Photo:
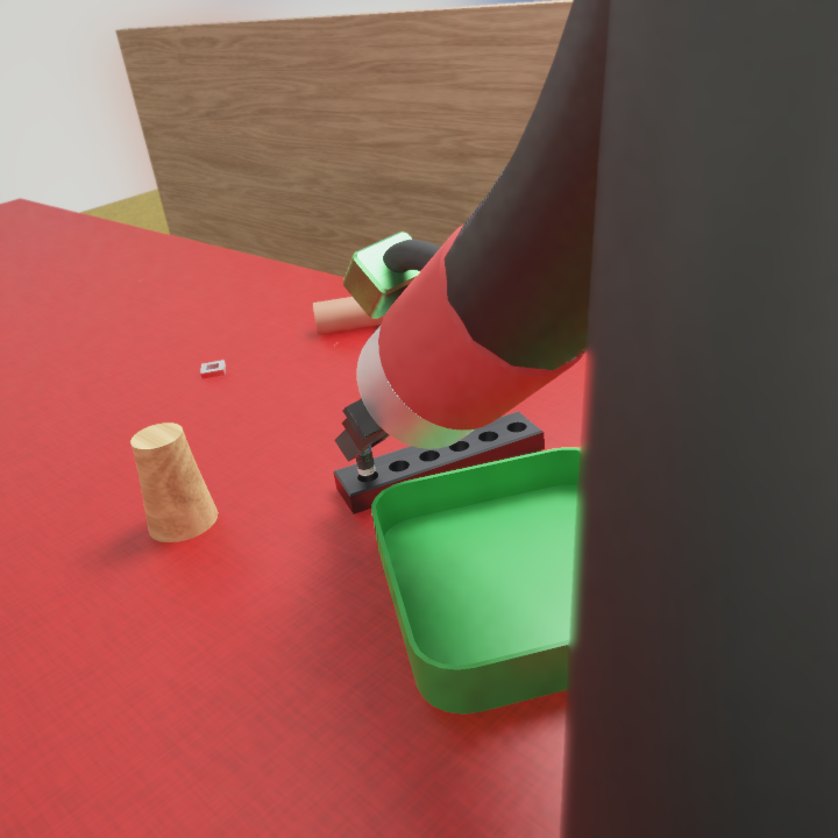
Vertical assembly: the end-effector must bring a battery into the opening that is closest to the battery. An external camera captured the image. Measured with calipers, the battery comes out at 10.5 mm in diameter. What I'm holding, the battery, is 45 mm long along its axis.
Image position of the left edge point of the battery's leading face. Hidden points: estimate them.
[358, 472]

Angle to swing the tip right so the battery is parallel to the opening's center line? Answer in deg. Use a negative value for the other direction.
-1

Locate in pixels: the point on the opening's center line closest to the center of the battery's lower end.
[367, 471]

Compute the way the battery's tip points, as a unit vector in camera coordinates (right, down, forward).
[0.13, 0.85, 0.51]

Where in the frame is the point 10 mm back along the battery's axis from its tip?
[364, 457]

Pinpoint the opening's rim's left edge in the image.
[357, 478]

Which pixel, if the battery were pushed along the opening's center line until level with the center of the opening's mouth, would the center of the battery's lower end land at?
[367, 475]

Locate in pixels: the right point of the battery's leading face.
[375, 469]

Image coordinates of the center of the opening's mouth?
[367, 476]

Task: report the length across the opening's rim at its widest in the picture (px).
21 px

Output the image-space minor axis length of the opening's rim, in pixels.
11 px

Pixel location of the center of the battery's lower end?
[367, 471]
